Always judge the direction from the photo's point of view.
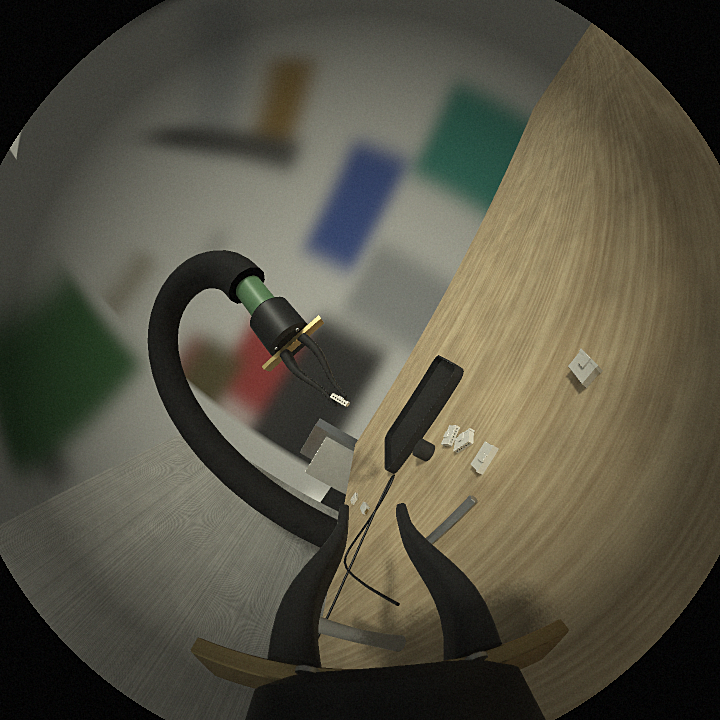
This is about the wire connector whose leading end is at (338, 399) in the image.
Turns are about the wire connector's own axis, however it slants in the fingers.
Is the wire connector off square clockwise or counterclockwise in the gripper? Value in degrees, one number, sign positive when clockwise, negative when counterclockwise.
-18
